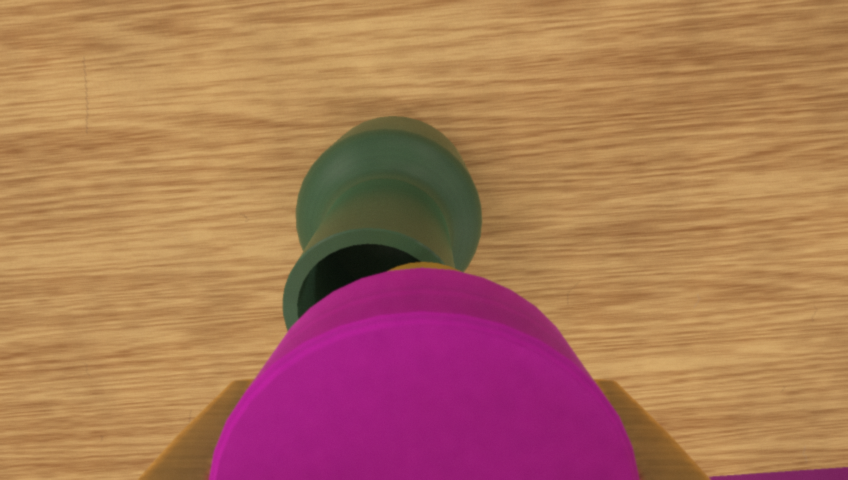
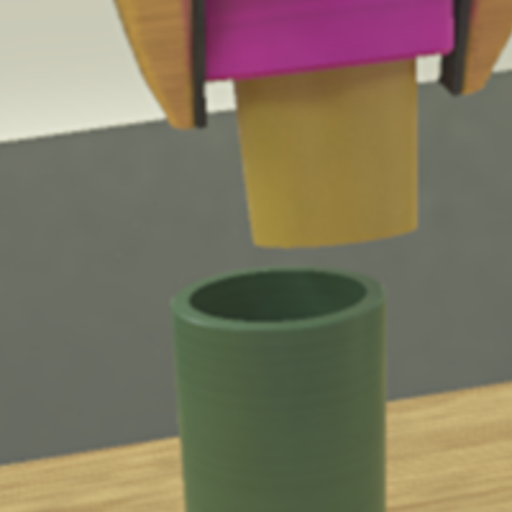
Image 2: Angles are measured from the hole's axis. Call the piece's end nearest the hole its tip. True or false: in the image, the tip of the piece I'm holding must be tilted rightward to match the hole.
False

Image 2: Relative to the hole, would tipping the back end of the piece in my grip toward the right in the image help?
Yes

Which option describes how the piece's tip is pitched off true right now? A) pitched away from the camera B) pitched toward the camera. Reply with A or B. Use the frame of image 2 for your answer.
B

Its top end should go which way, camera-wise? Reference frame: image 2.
Toward the camera.

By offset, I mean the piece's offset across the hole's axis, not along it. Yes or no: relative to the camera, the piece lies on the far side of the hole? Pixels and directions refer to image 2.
Yes

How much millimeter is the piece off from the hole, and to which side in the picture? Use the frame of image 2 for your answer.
11 mm to the right
